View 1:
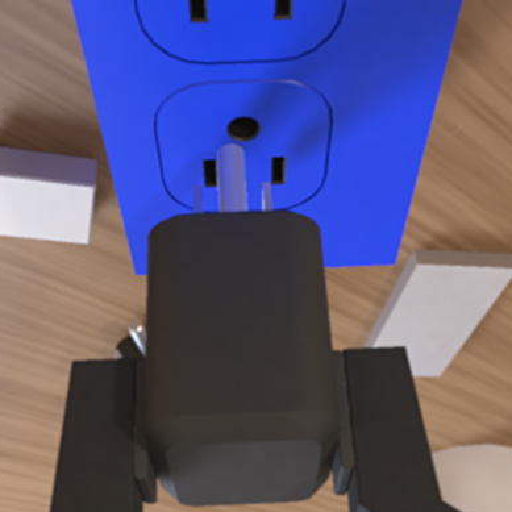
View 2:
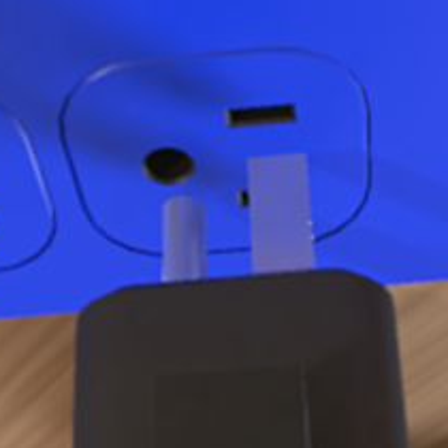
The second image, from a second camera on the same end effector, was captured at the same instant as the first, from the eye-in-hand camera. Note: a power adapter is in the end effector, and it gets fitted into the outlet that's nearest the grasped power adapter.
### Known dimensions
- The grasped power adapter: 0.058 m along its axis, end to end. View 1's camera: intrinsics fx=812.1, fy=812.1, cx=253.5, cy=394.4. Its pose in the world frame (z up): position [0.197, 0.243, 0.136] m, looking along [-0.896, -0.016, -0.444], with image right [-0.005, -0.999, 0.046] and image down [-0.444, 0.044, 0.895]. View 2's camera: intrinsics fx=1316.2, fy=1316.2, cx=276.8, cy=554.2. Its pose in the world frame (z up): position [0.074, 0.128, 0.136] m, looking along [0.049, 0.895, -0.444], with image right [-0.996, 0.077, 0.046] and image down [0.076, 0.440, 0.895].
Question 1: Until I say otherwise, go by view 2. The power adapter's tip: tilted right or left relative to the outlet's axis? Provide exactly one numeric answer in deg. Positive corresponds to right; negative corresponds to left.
0
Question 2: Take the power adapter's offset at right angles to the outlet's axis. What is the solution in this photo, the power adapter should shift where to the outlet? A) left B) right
A
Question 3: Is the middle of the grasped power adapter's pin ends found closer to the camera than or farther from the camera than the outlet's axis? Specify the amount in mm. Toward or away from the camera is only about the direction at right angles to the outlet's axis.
2.4 mm farther
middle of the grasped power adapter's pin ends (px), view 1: (231, 174)
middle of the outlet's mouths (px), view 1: (244, 152)
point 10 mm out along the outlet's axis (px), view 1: (246, 196)
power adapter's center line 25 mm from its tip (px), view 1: (236, 290)
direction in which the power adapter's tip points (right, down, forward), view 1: [-0.05, -0.89, 0.44]
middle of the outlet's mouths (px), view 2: (220, 161)
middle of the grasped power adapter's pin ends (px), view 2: (235, 202)
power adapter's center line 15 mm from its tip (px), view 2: (240, 310)
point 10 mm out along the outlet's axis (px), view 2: (222, 232)
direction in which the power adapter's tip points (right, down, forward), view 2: [-0.05, -0.89, 0.44]
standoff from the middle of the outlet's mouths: 3.8 mm
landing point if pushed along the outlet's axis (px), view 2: (234, 176)
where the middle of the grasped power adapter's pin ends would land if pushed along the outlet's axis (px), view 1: (230, 158)
